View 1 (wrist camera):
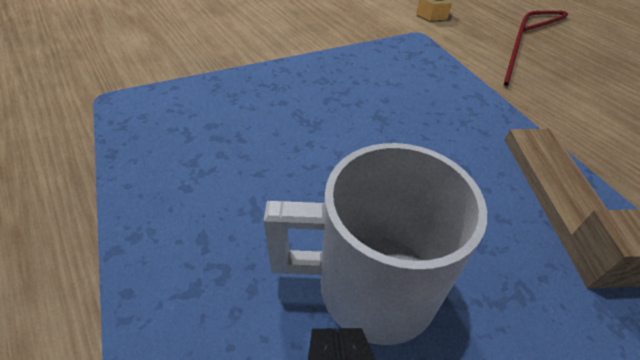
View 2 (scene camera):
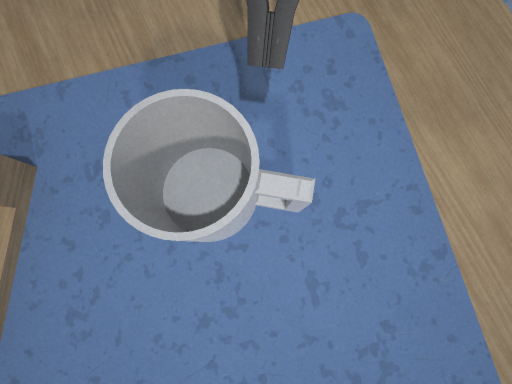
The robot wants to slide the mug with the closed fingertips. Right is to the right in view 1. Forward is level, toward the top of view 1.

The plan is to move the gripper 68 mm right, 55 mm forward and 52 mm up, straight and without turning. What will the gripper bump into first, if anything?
Nothing

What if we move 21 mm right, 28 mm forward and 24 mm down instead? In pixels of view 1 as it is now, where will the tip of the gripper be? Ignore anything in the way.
(378, 307)
